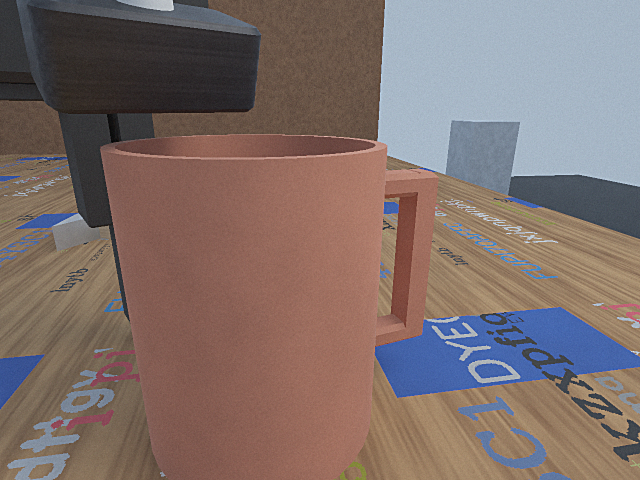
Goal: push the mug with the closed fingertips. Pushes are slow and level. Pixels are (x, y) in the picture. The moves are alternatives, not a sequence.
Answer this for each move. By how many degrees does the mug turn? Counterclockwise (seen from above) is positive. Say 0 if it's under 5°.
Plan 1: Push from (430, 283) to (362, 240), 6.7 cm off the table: 29
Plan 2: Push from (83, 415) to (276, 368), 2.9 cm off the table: 12
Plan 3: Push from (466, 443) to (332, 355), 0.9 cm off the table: 33
